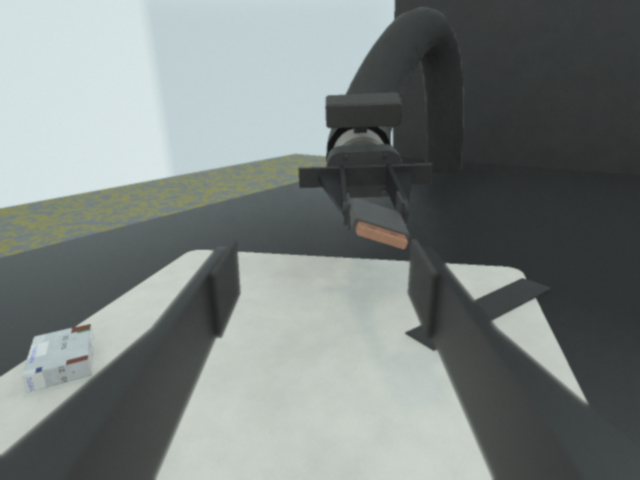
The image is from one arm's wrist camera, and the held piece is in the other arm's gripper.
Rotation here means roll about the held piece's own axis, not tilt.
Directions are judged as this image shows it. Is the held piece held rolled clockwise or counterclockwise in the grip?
Clockwise
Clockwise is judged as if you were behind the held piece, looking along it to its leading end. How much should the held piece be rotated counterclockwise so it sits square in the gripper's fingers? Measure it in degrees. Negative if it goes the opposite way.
-20
